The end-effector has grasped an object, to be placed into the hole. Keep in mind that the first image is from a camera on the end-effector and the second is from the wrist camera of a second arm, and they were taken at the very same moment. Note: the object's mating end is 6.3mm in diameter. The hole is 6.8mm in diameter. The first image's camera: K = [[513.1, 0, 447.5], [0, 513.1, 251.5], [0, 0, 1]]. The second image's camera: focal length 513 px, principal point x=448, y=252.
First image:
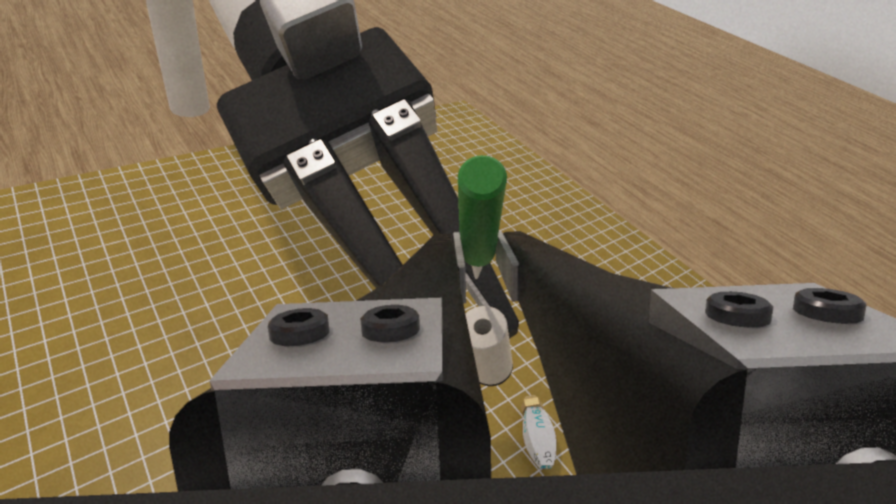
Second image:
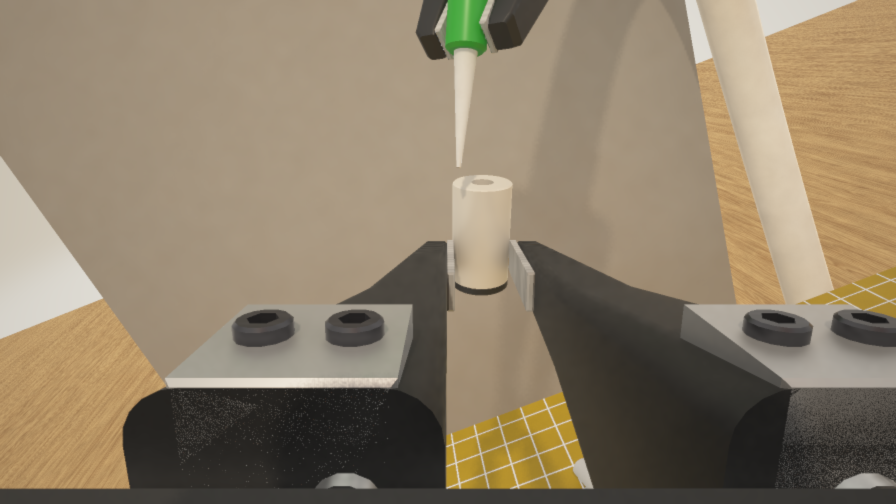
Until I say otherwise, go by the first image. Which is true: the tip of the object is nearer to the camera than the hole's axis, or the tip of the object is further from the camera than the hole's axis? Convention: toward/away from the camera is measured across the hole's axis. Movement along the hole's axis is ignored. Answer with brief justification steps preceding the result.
The first image: leading end at x=476, y=277, hole at x=482, y=326
The second image: leading end at x=458, y=167, hole at x=482, y=182
Let g be the gap along the axis, d the offset away from the first image's camera, and s the offset to the right in the first image
s ≈ 1.6 mm
In the first image it looks 18.3 mm out along the axis: 0.5 g + 0.87 d - 0.01 s = 18.3
In the second image it looks 3.8 mm out along the axis: 0.97 g - 0.25 d + 0.08 s = 3.8
Solving: g = 8.0 mm, d = 16.4 mm
So: further
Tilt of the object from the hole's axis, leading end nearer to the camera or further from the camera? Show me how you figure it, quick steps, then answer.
If it were straight, the object would be seen about 35° from end-on
It's seen about 16° from end-on
Its back end leans 35 - 16 = 19° nearer to the camera, so its leading end points further from the camera
So: further
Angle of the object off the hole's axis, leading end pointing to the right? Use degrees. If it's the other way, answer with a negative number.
-4
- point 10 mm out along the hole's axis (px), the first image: x=479, y=312
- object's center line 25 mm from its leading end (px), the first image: x=477, y=256
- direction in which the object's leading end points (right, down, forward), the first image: [0.04, 0.32, 0.95]
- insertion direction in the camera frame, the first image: [0.16, 0.60, 0.78]
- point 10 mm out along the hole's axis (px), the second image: x=483, y=148
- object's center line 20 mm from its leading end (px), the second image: x=463, y=91
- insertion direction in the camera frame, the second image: [0.00, 0.92, 0.39]
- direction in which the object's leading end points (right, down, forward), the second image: [-0.06, 1.00, 0.05]
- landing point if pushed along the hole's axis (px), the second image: x=458, y=196
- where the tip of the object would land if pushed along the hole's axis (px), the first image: x=478, y=288
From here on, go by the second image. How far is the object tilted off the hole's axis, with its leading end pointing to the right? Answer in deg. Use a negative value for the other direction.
-3
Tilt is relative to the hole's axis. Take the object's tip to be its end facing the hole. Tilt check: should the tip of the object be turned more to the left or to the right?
right
